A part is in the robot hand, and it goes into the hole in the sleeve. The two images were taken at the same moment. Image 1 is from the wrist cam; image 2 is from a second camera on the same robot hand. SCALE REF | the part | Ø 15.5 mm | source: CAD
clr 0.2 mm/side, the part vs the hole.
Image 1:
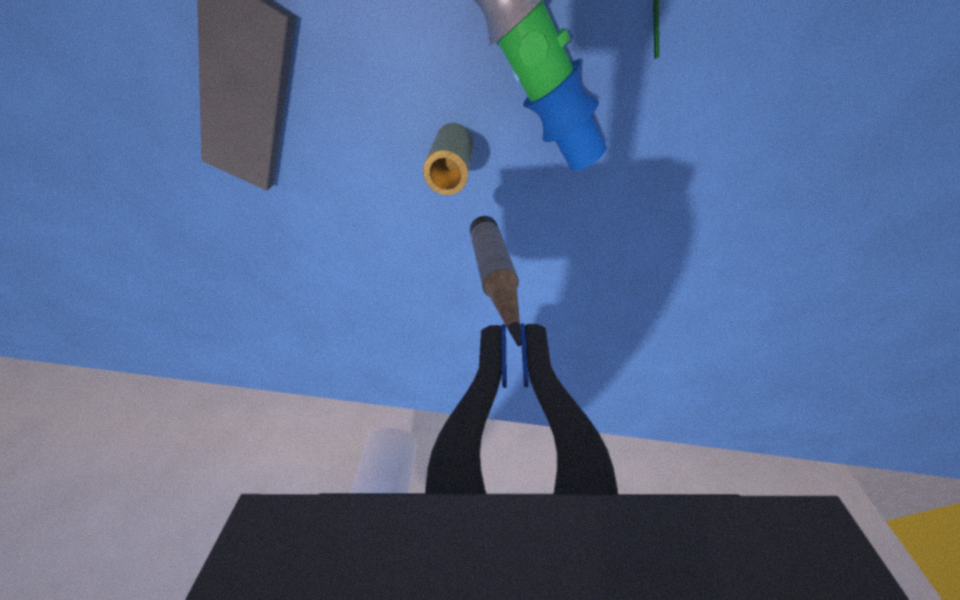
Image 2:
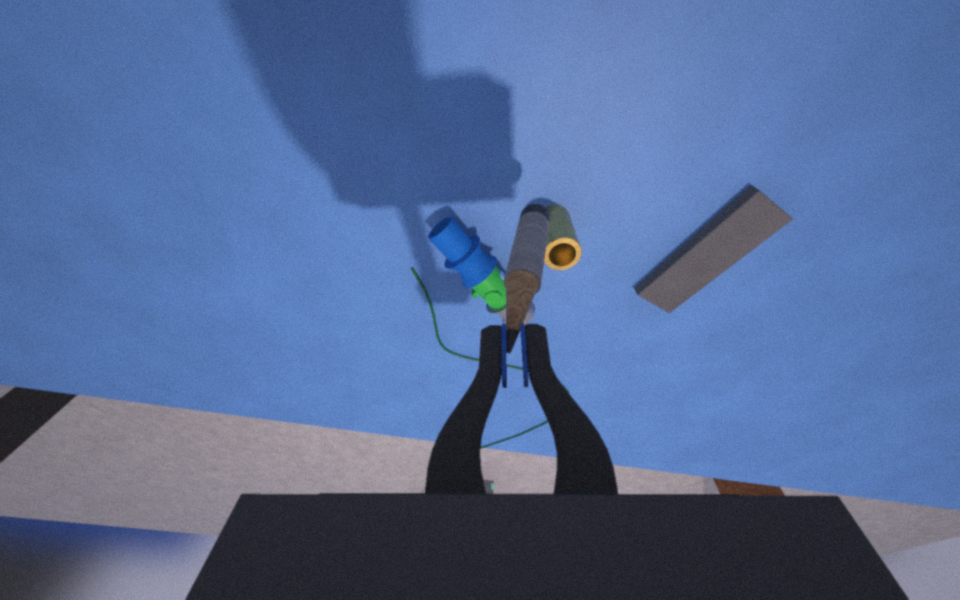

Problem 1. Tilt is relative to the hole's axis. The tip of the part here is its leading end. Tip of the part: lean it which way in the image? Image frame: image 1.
Right
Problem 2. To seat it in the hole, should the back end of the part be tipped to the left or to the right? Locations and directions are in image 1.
left
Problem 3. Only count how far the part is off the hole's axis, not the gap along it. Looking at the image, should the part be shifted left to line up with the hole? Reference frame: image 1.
Yes
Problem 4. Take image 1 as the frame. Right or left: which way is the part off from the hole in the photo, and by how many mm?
Right, 24 mm
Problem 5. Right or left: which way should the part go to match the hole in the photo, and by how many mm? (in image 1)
Left, 24 mm
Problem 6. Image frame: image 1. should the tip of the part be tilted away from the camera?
no
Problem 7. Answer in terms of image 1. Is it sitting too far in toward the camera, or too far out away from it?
Too far out away from it
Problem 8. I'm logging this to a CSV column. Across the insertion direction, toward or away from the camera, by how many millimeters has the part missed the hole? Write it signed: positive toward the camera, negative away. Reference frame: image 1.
-22
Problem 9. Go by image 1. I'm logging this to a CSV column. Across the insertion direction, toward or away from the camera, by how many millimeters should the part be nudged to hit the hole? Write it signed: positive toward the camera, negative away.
22
